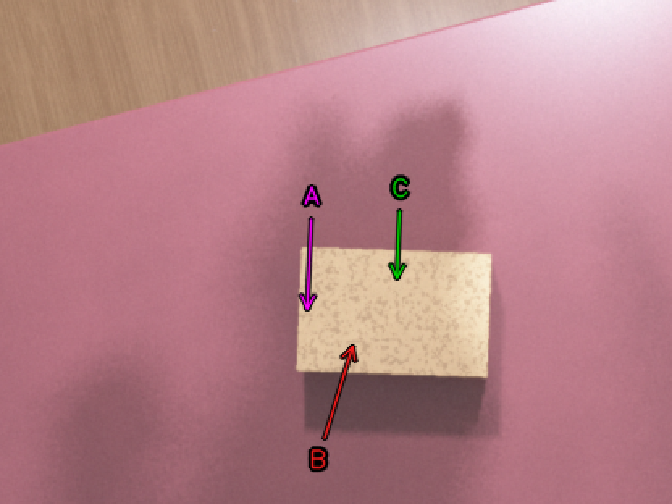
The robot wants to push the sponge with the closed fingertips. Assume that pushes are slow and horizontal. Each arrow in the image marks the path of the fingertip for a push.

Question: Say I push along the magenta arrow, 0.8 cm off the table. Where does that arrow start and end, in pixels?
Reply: From [311, 218] to [307, 308]

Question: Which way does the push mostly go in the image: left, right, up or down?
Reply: down

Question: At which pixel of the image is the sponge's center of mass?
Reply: [395, 313]

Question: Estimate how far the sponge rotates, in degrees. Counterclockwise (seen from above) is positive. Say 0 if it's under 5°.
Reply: 31
